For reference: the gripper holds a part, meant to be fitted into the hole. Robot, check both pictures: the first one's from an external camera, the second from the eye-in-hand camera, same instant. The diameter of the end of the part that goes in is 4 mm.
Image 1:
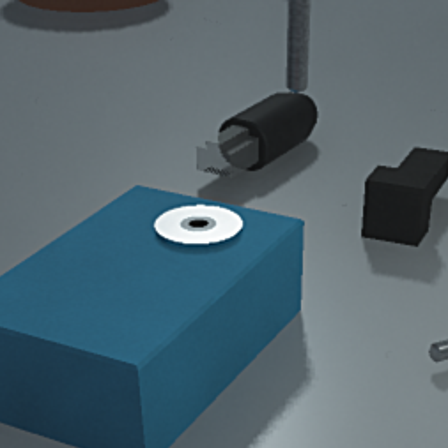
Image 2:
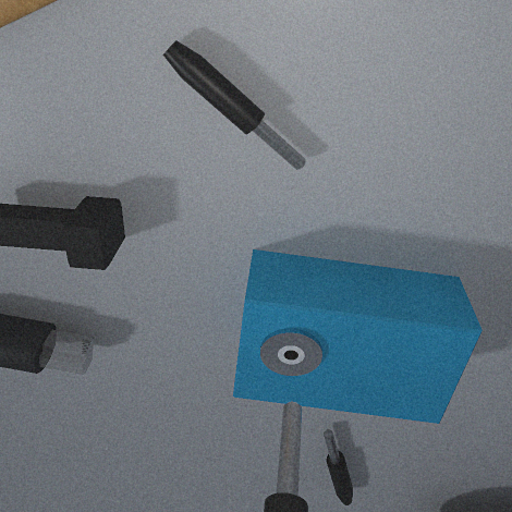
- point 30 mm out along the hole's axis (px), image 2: (287, 467)
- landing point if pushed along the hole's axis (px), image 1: (292, 240)
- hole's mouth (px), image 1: (198, 223)
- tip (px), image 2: (292, 405)
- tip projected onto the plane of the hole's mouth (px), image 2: (295, 301)
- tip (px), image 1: (296, 90)
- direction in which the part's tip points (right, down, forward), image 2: [0.08, -0.44, 0.89]
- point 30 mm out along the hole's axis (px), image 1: (192, 72)
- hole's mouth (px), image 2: (291, 355)
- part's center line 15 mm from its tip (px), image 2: (287, 485)
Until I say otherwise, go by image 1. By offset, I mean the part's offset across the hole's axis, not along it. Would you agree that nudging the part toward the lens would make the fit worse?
Yes
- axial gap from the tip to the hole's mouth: 29.2 mm
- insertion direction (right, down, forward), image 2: [0.05, -0.44, 0.90]
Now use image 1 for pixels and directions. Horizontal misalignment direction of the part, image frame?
right
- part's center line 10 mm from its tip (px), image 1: (298, 30)
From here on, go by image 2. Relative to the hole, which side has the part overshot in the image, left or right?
Right
